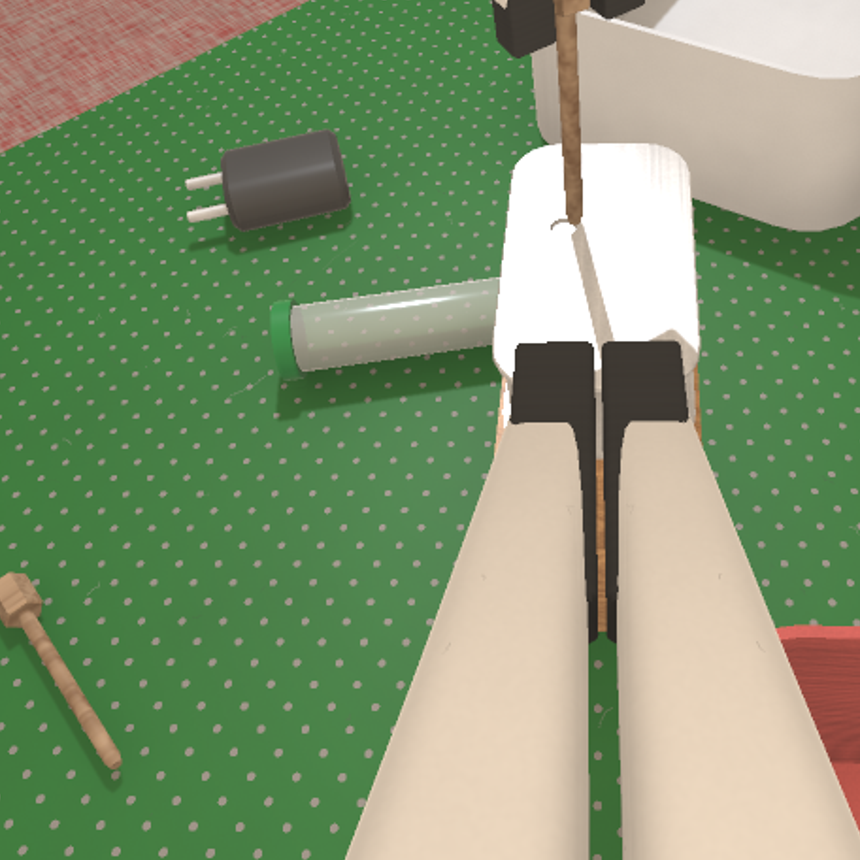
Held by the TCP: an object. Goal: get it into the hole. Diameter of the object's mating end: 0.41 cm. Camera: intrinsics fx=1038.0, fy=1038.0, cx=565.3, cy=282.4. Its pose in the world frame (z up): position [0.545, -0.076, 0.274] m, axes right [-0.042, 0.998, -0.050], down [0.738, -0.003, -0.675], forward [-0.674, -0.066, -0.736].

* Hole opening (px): [563, 226]
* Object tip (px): [574, 220]
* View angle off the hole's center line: 46°
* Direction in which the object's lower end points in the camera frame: [0.04, 0.69, 0.72]
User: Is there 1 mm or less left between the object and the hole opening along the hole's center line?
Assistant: Yes
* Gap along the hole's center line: 0 mm
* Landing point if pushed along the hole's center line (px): [574, 221]
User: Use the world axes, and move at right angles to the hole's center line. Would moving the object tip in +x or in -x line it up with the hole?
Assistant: +x
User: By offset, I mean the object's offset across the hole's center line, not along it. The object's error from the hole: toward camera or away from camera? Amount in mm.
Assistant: Away from camera, 2 mm.
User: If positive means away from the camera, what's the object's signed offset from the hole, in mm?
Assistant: +2 mm
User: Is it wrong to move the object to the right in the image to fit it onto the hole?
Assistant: Yes
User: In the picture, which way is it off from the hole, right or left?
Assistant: right
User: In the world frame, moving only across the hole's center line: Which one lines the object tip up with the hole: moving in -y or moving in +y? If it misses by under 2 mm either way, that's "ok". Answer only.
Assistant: -y
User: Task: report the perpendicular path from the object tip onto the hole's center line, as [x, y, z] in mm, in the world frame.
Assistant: [1.7, -2.5, 0.0]
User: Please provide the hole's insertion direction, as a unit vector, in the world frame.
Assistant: [0.00, 0.00, -1.00]
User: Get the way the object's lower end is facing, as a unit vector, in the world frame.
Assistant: [0.02, -0.01, -1.00]
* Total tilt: 1°
